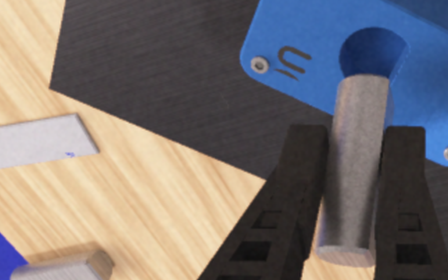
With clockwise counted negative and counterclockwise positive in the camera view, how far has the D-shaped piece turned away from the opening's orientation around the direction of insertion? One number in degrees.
+28°
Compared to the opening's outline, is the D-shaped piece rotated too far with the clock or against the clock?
against
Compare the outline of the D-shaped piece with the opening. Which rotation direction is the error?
Counterclockwise
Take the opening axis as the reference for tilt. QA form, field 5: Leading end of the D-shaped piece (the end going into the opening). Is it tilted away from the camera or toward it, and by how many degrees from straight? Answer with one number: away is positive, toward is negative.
-33°
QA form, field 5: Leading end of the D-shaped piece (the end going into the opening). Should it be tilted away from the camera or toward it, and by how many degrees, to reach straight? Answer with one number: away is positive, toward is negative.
33°
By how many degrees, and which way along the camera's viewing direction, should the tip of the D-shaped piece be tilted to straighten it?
33° away from the camera
